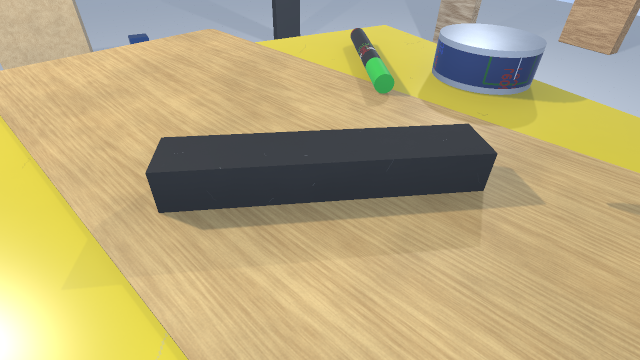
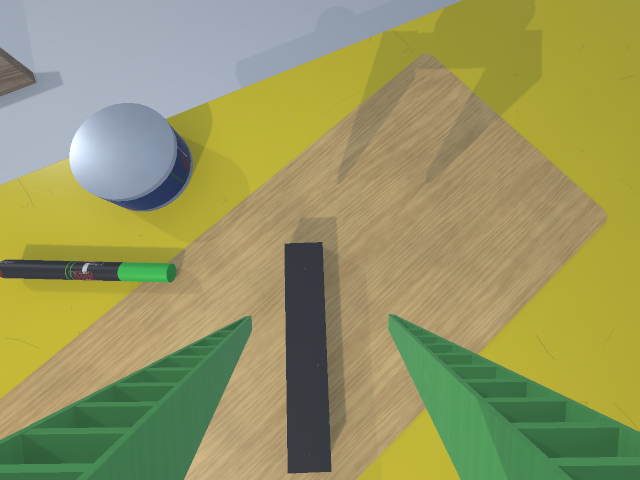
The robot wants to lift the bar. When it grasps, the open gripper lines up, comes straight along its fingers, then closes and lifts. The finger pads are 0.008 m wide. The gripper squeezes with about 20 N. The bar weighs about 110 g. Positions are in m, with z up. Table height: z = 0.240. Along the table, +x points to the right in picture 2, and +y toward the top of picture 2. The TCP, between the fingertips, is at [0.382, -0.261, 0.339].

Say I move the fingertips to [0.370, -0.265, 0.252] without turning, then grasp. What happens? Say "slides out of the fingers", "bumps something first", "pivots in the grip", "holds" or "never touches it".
holds

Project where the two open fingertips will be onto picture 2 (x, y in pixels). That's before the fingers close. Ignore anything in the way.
[262, 316] and [348, 315]
